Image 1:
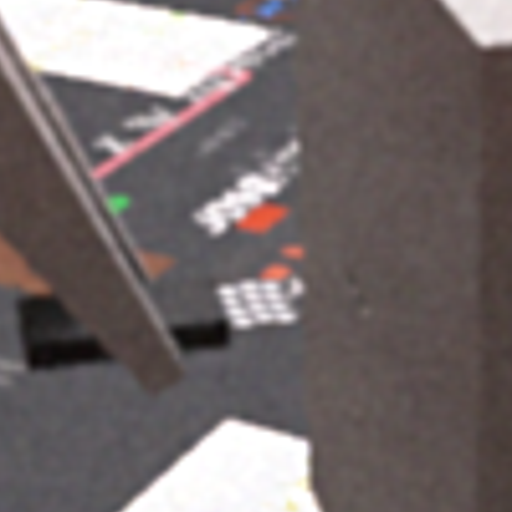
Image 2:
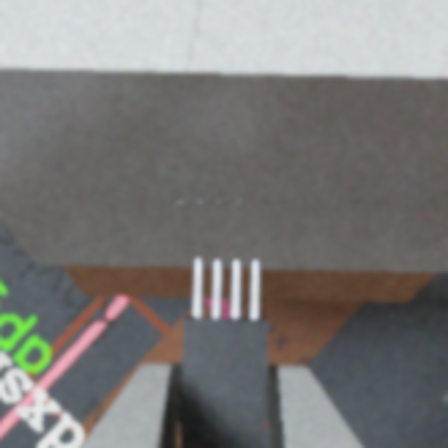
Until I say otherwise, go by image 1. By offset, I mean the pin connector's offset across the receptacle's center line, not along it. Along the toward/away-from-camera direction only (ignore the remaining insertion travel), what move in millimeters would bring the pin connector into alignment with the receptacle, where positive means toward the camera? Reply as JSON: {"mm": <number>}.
{"mm": -3.3}
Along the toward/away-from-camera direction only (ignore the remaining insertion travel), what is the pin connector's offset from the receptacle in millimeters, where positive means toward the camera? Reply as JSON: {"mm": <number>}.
{"mm": 3.3}
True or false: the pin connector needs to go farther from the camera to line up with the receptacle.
True
